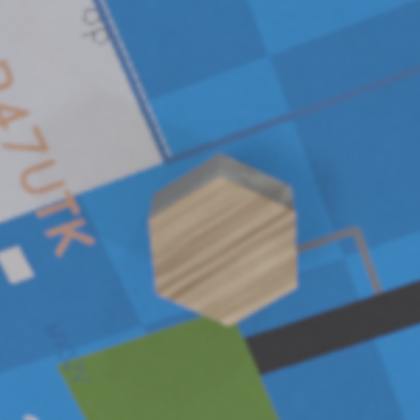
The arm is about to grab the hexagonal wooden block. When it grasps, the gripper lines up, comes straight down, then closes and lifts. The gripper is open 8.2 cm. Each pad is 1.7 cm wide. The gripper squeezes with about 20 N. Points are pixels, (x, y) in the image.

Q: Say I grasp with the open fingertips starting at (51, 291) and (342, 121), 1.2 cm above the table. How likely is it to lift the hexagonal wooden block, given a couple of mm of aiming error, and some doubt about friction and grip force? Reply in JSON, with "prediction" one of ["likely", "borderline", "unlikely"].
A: {"prediction": "borderline"}
